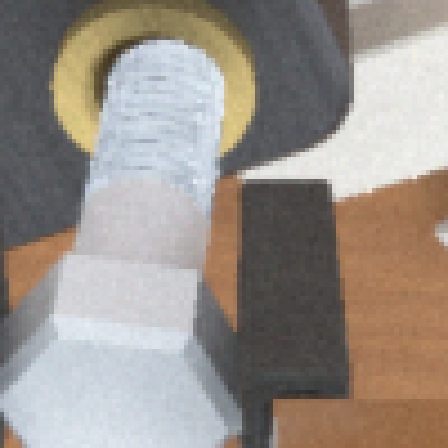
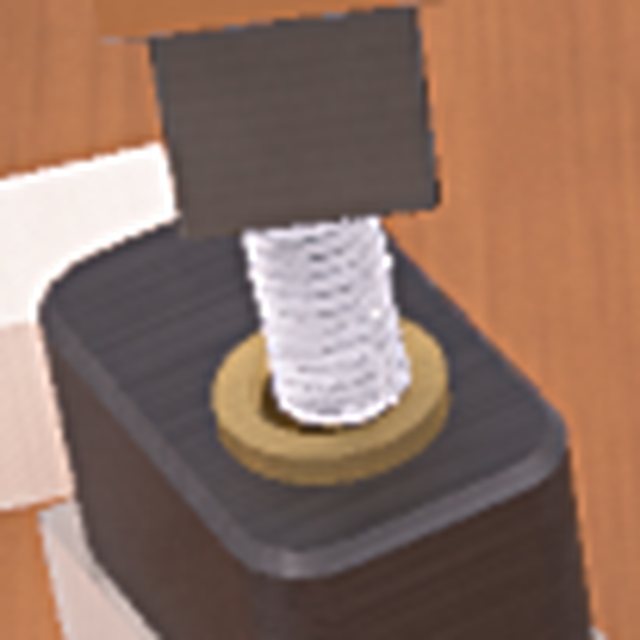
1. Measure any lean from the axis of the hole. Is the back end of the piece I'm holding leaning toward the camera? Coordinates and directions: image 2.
No.
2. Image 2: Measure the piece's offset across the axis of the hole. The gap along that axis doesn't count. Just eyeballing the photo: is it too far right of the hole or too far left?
It's too far right.
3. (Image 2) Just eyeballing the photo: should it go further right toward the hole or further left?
It should go further left.
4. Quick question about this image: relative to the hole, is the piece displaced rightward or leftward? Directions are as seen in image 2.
It's displaced rightward.
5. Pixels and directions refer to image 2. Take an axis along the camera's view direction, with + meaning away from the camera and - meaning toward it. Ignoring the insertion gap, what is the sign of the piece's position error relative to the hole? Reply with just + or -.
-
